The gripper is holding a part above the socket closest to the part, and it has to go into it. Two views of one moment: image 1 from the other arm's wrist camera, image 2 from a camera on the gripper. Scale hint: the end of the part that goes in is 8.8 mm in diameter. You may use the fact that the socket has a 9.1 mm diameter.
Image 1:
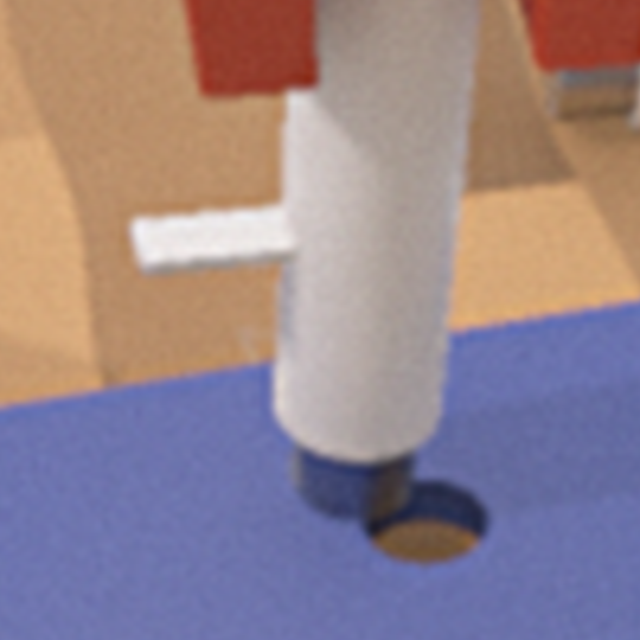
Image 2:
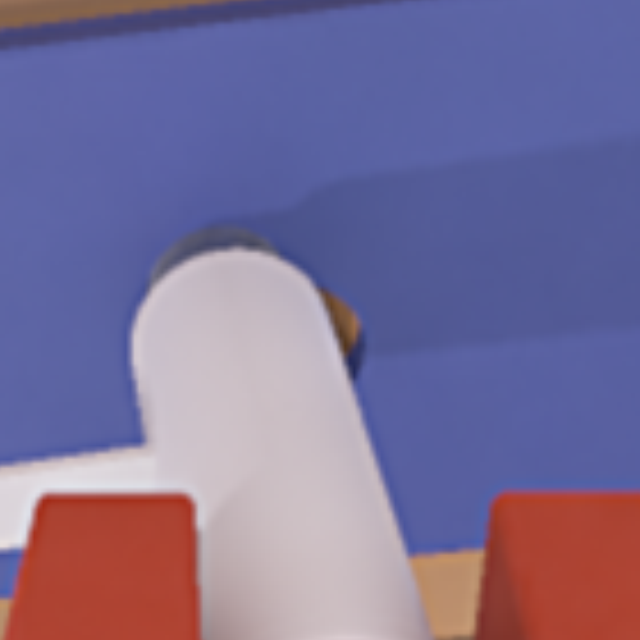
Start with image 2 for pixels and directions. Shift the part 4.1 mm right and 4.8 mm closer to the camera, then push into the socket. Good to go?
Not yet. That move goes the wrong way. Swing the part's tail end 4° left, pivoting on its tip. Move the part 4.1 mm right and 4.8 mm farther from the camera. Then guide it straight in.
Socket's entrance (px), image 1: (425, 521)
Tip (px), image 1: (352, 482)
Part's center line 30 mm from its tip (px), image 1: (377, 114)
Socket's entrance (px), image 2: (291, 352)
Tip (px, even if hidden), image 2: (218, 292)
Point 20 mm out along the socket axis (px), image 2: (313, 519)
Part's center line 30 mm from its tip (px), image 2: (282, 555)
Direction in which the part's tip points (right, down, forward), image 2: [-0.08, -0.63, 0.77]
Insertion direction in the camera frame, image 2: [0.00, -0.63, 0.77]
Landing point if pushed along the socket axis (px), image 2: (217, 288)
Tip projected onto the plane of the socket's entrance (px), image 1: (352, 487)
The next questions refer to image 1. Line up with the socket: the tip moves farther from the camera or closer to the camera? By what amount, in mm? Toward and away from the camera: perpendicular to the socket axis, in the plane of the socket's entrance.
Closer, 3.7 mm
